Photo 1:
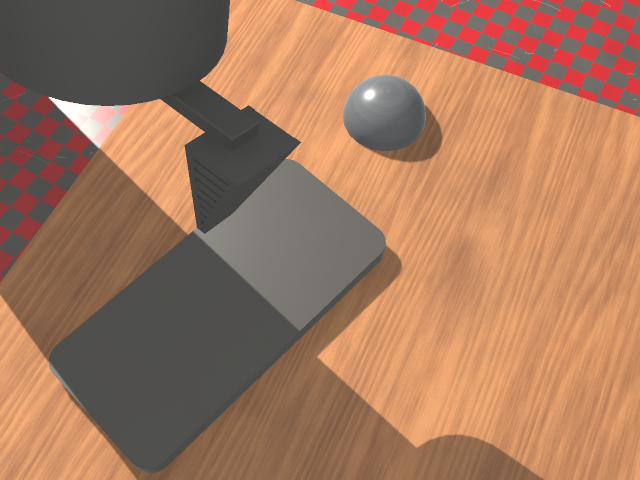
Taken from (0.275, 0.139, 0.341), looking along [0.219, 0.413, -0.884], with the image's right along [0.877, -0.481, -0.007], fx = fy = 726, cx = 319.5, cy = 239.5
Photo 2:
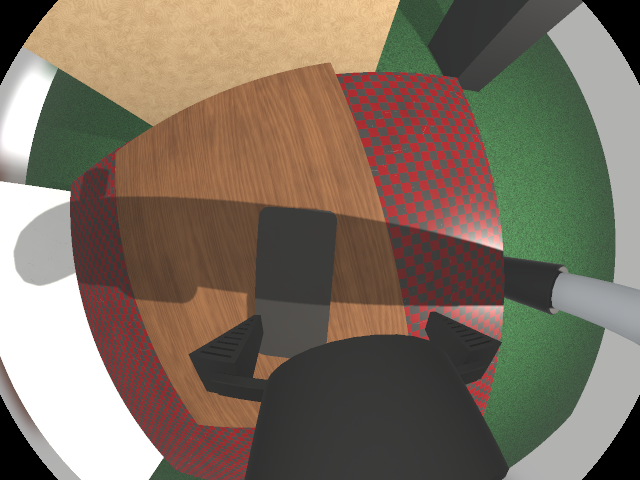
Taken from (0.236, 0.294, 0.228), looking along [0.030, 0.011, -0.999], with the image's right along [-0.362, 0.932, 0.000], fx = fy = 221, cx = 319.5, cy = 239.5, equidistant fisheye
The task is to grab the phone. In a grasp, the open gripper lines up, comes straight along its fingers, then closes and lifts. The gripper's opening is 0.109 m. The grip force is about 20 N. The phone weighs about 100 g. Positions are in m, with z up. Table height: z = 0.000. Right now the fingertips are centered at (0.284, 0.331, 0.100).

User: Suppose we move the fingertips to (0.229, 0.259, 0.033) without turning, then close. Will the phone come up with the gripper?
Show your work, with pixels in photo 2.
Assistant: Open fingertips: (230, 212) and (347, 212)
Their height above the table: 0.033 m
Way in: clear.
Between the pads: nothing. They close 0.022 m short of it.
Answer: No

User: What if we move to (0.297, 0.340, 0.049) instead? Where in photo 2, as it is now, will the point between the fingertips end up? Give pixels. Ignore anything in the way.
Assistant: (344, 318)

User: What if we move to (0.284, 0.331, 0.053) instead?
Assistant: (341, 303)
